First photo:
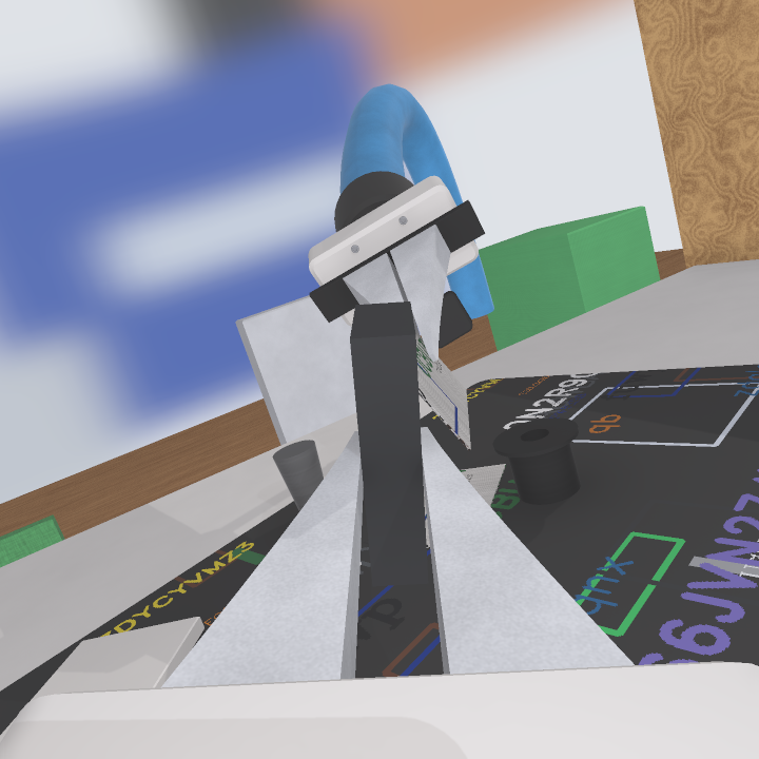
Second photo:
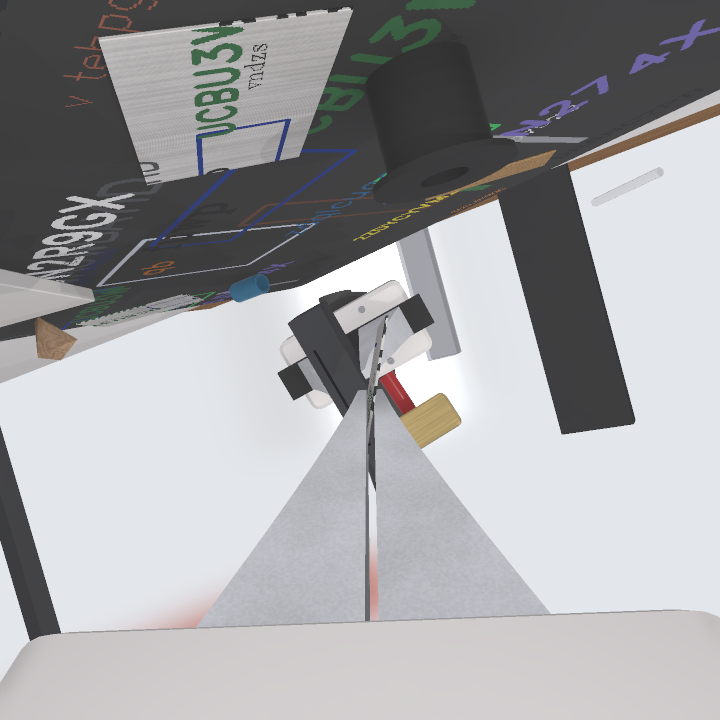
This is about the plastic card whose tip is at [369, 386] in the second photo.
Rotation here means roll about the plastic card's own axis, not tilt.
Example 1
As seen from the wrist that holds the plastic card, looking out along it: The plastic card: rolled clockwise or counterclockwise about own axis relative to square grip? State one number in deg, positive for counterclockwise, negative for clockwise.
-11.9

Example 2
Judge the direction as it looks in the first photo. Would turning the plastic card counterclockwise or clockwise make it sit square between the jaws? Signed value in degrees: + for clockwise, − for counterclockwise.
+11.9

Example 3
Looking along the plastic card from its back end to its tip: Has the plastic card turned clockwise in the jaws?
yes

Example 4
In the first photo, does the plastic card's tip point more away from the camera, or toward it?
toward

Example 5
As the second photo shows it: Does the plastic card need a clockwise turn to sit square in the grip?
no
